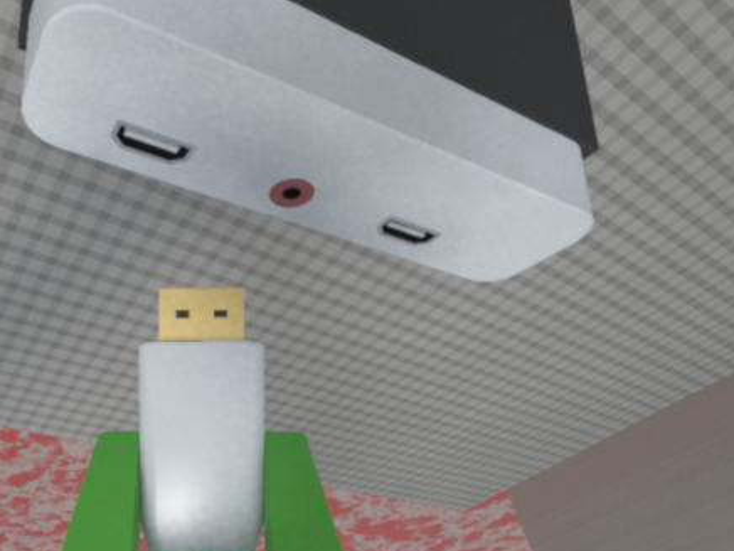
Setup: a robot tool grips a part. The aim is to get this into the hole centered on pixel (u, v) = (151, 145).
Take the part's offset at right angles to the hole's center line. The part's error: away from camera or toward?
Toward the camera.
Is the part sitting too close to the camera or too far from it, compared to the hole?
Too close
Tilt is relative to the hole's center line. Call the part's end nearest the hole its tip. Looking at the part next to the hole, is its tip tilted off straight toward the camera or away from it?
Its tip is tilted off toward the camera.
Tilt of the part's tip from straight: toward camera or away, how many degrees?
Toward, 19.3°
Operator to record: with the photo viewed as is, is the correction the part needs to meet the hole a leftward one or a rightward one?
Leftward
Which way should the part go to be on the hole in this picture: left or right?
left
